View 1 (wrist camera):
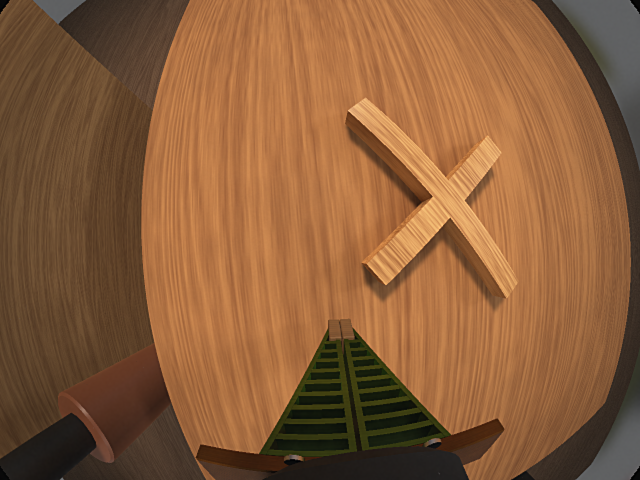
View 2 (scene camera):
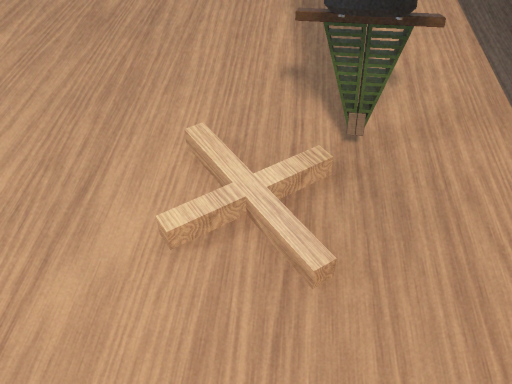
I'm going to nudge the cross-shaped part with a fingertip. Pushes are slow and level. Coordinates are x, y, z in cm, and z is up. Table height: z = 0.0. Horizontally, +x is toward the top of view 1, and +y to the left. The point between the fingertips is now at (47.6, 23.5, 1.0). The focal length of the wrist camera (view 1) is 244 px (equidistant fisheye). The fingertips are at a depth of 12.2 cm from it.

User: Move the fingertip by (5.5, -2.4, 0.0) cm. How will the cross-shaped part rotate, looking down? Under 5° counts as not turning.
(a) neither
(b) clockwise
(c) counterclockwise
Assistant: b
